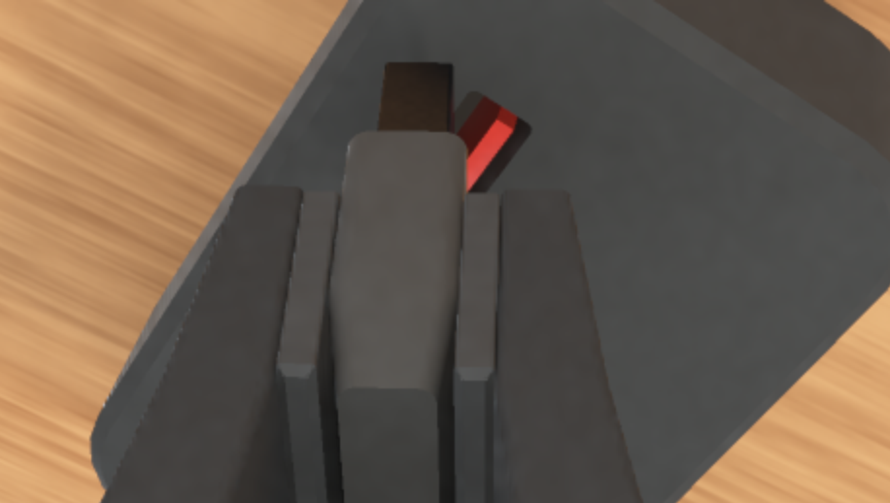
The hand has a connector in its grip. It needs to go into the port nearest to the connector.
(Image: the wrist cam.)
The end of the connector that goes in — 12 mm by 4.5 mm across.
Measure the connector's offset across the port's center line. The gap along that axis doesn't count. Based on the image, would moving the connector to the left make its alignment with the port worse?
Yes

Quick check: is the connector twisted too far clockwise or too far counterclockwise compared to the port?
counterclockwise

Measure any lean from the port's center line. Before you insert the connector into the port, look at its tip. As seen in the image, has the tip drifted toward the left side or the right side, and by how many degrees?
The left side, 9 degrees

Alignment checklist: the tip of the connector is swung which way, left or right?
left

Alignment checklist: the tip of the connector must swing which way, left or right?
right

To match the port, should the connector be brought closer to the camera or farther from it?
Farther

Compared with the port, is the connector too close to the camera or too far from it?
Too close

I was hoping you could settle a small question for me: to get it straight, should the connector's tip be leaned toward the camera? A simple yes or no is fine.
No

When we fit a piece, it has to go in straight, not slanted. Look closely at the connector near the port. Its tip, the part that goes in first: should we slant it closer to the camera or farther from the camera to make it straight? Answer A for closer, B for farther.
B
